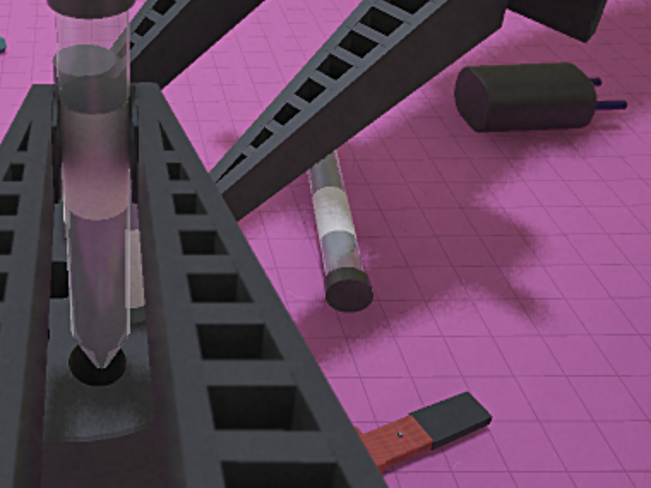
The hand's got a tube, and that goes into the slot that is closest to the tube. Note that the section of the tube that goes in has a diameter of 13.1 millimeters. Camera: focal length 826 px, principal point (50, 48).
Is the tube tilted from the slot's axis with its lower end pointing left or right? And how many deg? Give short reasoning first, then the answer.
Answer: Lower end at (101, 362)
50 mm back along its center line: (96, 197)
If it were straight, that would be at (99, 193)
The difference has a component of 2.9 px left
At about 4.98 px/mm, that's 2.9 / 4.98 = 0.6 mm
Its tail end leans asin(0.6 / 50) = 1° that way, so its lower end points right
So: Right, 1°
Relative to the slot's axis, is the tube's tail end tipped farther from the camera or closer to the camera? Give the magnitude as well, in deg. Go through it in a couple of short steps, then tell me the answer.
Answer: If it were straight, the tube would be seen about 40° from end-on
It's seen about 38° from end-on
Its tail end leans 40 - 38 = 2° closer to the camera, so its lower end points farther from the camera
So: Closer, 2°
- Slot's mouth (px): (97, 361)
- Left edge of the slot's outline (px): (68, 361)
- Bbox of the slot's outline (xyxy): [68, 338, 126, 386]
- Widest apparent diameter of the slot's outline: 58 px
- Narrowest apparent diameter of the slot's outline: 47 px
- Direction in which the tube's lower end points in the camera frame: [0.05, 0.86, 0.51]
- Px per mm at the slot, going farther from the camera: 3.5
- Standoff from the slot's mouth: 1.6 mm
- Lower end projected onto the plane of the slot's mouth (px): (101, 367)
